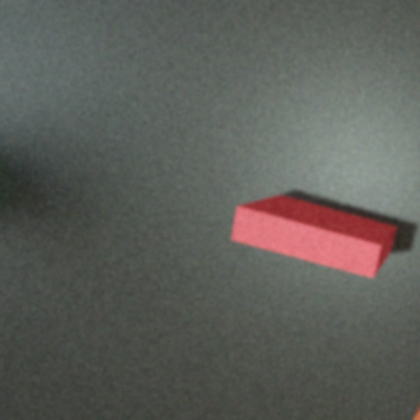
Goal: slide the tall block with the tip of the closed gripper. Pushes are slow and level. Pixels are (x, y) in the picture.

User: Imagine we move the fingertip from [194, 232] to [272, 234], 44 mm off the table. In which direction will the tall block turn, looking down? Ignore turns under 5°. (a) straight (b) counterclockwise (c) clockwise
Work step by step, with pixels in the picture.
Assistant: In the picture, it goes mostly right.
The center of mass is at [322, 232]. Projected to the push's height, it's at [316, 236].
The push's line passes through the center of mass.
Pushing right, through the center of mass, slides it with almost no turn.
Answer: a
